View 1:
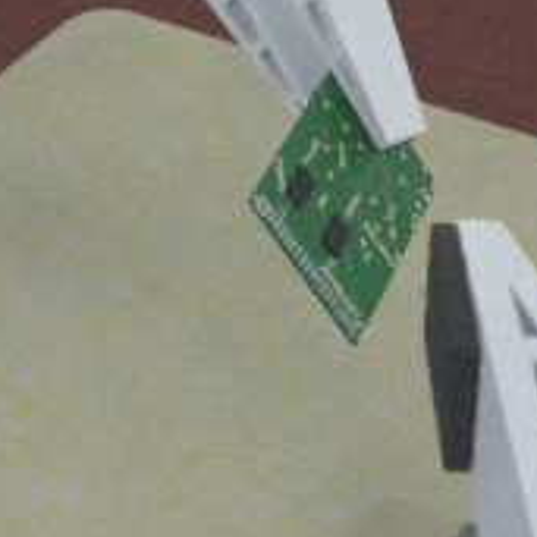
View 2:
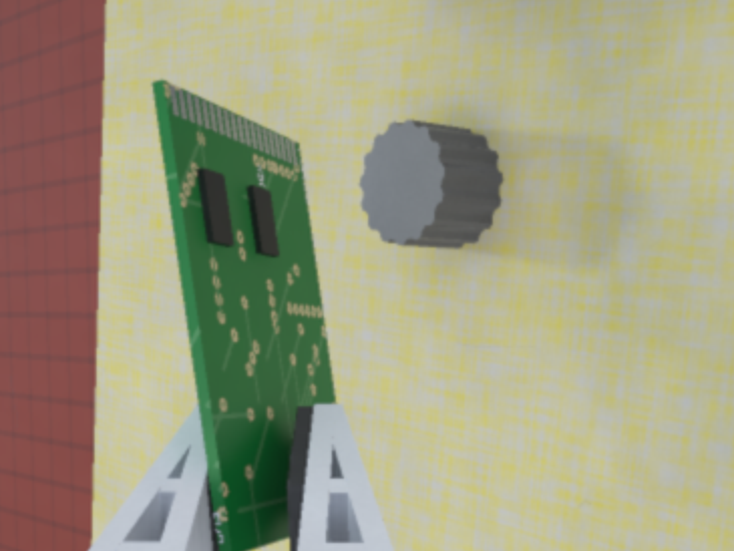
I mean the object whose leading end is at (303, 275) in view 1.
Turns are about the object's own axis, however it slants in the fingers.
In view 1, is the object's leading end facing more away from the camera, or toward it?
Toward

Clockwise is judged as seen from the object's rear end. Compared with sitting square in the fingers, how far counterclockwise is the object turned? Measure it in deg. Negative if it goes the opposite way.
20
